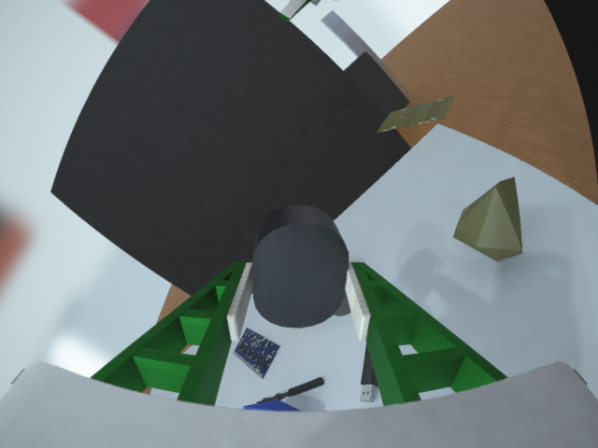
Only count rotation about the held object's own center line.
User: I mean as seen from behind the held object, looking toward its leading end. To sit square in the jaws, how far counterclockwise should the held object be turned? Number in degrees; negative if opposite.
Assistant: 3.3
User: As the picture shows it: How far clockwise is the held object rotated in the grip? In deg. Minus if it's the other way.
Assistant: 3.3
